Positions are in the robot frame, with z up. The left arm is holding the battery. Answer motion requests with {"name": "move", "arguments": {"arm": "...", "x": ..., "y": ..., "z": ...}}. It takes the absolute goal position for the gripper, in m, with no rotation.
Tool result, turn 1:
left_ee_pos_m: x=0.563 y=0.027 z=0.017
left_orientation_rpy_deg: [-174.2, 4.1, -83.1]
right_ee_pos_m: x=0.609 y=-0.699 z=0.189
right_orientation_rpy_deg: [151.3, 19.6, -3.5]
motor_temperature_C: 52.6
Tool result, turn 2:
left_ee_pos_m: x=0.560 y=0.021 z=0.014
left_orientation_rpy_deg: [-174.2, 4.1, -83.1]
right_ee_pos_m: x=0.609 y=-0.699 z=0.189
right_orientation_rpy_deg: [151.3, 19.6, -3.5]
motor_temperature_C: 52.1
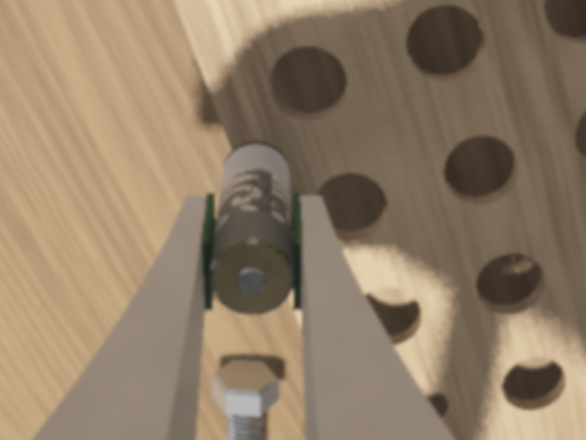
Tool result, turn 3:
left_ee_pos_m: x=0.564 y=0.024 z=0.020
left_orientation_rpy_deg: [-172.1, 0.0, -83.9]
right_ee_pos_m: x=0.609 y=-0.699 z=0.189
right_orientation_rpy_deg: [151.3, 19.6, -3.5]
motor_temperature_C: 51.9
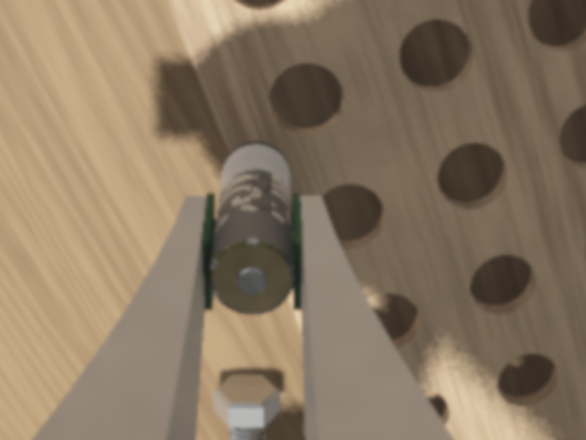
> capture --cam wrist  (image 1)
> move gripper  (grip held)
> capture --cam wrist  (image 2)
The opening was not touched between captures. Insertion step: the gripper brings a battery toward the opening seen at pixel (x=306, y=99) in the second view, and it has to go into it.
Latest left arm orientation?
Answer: [-172.1, 0.0, -83.9]
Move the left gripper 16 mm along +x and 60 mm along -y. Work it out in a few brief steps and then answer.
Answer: Now at x=0.564 y=0.024 z=0.020
Move by x=0.016 y=-0.060 z=0.000
x: 0.564 + 0.016 = 0.580
y: 0.024 - 0.060 = -0.036
z: 0.020 + 0.000 = 0.020
Answer: {"name": "move", "arguments": {"arm": "left", "x": 0.580, "y": -0.036, "z": 0.020}}
